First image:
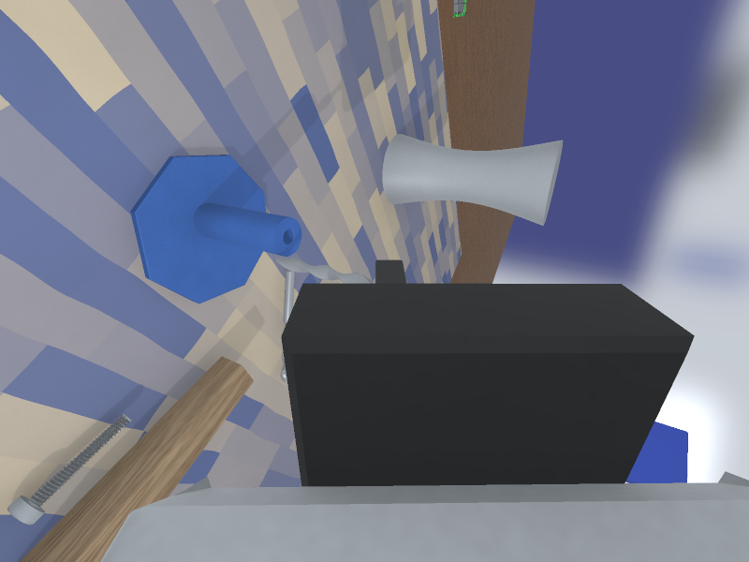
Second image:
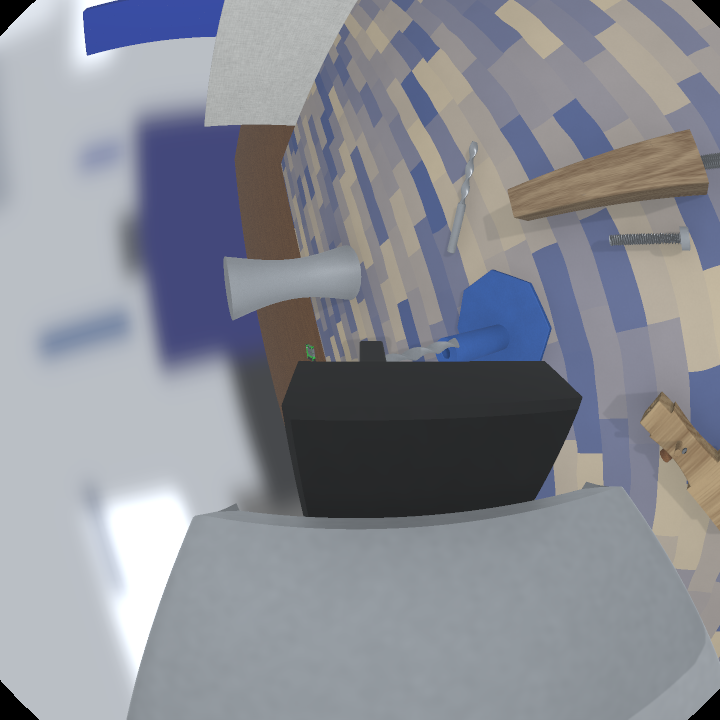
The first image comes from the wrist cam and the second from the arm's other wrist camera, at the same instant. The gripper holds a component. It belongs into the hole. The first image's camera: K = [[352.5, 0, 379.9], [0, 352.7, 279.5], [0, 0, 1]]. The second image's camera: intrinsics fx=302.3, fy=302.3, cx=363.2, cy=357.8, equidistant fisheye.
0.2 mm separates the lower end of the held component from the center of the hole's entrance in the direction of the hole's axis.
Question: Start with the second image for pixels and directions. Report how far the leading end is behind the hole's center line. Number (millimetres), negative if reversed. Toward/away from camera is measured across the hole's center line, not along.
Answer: -9.1
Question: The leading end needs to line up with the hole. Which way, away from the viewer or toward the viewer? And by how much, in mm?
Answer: away, 9.1 mm
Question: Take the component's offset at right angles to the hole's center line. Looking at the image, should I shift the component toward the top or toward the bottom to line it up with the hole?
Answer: Shift it toward the bottom of the image.
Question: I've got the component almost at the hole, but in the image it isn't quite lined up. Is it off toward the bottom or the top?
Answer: top
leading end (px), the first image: (280, 260)
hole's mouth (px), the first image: (288, 237)
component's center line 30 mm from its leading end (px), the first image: (347, 277)
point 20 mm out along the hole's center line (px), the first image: (331, 246)
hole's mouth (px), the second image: (445, 353)
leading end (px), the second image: (456, 342)
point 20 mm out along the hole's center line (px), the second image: (413, 362)
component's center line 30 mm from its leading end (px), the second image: (405, 356)
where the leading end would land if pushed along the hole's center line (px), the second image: (456, 342)
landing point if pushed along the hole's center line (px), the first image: (280, 260)
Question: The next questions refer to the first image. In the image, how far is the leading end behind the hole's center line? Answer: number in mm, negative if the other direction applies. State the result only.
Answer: -1.8
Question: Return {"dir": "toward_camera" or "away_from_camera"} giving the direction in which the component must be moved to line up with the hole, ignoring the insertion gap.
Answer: {"dir": "away_from_camera"}
